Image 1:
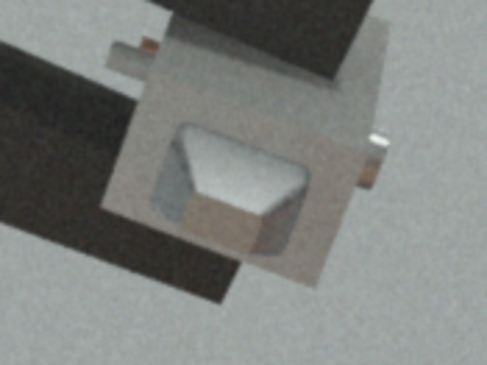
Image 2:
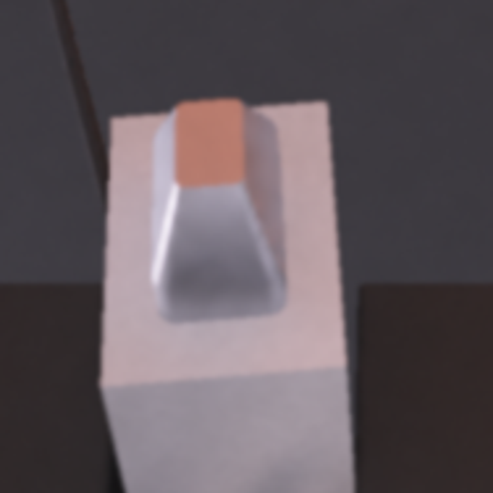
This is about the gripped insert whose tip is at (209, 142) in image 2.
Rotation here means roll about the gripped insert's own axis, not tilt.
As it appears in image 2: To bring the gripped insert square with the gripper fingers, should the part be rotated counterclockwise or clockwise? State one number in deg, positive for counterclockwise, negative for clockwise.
-5
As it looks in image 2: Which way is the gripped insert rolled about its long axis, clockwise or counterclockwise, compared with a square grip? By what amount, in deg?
5° counterclockwise
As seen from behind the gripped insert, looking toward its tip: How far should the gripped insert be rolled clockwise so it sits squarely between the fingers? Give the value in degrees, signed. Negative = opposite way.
-5
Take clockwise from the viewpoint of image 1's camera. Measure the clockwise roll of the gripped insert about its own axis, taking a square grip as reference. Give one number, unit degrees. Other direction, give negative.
-5
